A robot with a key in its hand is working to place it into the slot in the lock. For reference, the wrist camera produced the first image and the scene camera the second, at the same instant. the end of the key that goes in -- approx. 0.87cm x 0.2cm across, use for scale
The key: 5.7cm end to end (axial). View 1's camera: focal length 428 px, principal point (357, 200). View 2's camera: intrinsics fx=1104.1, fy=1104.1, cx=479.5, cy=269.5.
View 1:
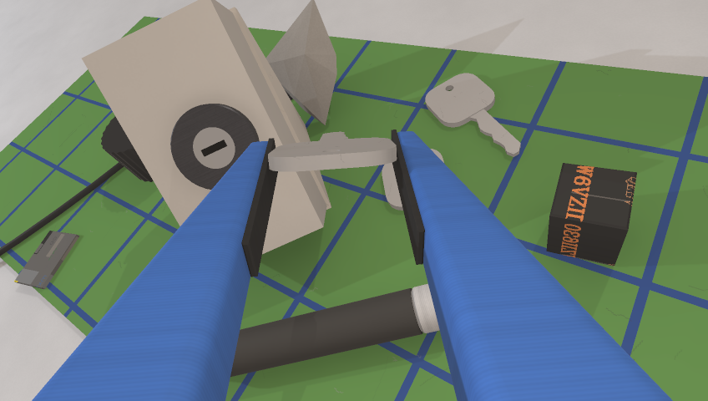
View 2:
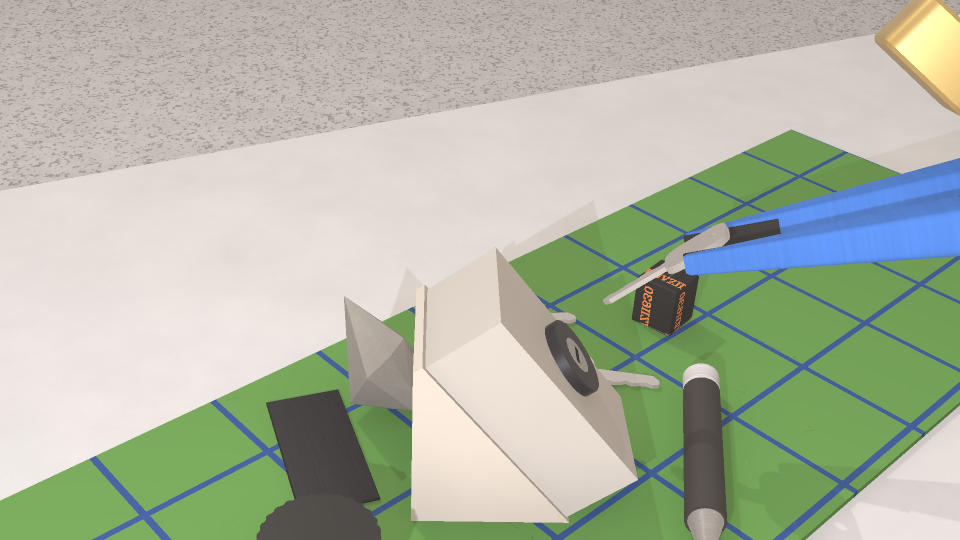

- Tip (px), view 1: (336, 134)
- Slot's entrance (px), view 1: (214, 148)
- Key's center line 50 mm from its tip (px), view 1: (332, 156)
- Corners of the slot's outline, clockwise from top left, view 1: (200, 150), (223, 139), (227, 146), (204, 156)
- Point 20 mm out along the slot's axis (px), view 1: (194, 156)
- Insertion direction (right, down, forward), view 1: [-0.03, -0.24, 0.97]
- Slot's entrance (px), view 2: (577, 354)
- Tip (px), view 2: (604, 301)
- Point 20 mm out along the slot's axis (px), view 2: (622, 329)
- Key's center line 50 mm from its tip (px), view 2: (711, 239)
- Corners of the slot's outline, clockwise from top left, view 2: (574, 345), (577, 349), (580, 364), (576, 360)
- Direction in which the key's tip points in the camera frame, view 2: [-0.81, 0.50, 0.30]
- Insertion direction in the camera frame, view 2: [-0.81, 0.50, 0.30]
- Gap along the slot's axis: 9.9 mm
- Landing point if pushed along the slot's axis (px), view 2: (584, 313)
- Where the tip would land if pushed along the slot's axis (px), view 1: (337, 132)
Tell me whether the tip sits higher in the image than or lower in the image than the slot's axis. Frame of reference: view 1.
Higher
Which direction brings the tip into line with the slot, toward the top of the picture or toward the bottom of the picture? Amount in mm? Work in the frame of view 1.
Down, 5.5 mm
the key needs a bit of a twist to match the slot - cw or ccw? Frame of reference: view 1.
ccw
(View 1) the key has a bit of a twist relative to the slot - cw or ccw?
cw
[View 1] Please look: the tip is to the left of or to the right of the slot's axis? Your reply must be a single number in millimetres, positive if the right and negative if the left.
+43.6
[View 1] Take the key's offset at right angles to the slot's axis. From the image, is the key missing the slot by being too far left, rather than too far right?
No
